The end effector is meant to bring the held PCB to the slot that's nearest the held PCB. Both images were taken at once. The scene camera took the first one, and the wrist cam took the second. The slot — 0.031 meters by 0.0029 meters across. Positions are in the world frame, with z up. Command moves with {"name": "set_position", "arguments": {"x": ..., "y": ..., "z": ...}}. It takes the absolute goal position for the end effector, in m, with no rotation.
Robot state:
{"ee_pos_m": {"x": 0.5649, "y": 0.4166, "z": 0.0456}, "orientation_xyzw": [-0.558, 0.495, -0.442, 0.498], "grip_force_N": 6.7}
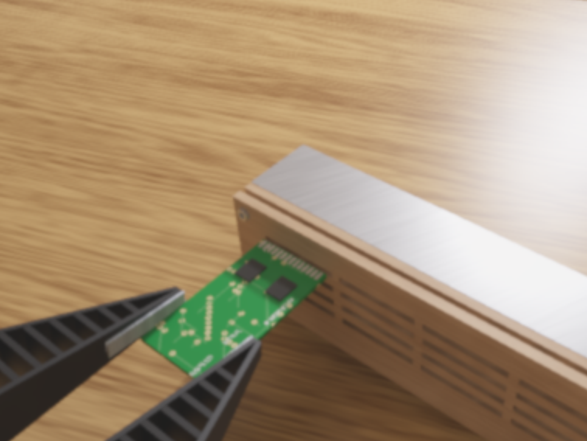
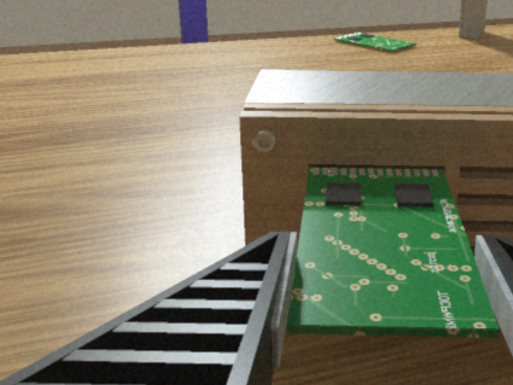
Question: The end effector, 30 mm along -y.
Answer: {"name": "set_position", "arguments": {"x": 0.5649, "y": 0.3866, "z": 0.0456}}
